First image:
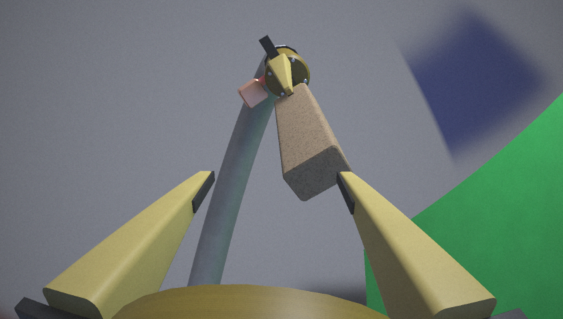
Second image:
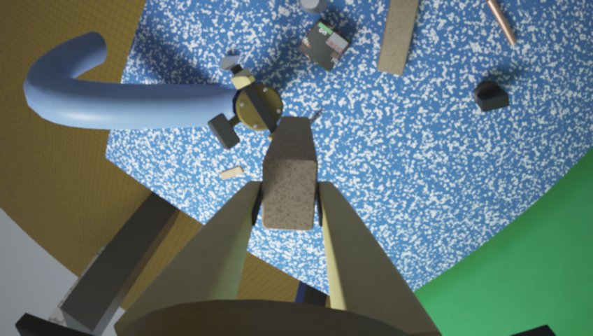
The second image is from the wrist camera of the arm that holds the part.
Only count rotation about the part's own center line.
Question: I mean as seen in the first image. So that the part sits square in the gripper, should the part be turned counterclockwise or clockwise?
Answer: clockwise

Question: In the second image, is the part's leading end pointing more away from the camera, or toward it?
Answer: away
